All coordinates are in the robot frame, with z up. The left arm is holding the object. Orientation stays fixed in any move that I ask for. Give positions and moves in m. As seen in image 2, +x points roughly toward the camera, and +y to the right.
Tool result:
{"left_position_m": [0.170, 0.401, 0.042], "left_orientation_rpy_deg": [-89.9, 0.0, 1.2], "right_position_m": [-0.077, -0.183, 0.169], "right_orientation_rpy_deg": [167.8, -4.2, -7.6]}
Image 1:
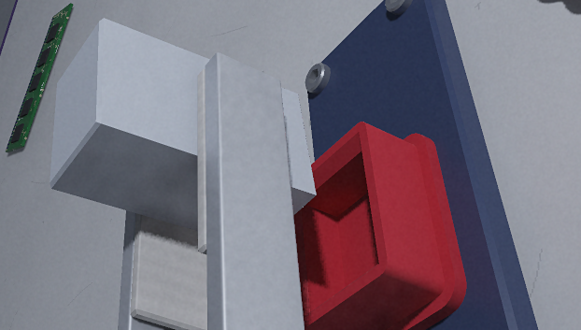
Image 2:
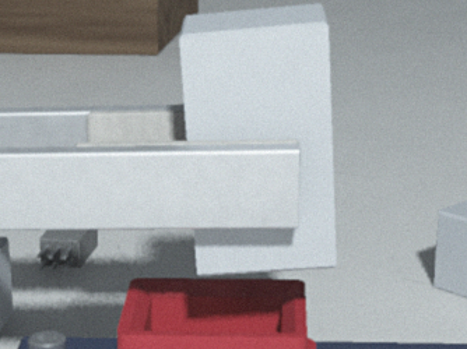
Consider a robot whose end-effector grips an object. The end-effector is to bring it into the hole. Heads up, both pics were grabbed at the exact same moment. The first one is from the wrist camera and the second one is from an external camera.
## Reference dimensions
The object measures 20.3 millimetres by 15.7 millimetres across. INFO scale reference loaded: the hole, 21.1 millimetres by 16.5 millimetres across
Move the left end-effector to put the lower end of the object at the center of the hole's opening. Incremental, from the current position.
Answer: [0.000, -0.008, -0.008]

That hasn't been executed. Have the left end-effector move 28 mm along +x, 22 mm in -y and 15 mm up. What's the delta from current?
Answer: [0.028, -0.022, 0.015]

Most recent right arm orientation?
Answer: [167.8, -4.2, -7.6]
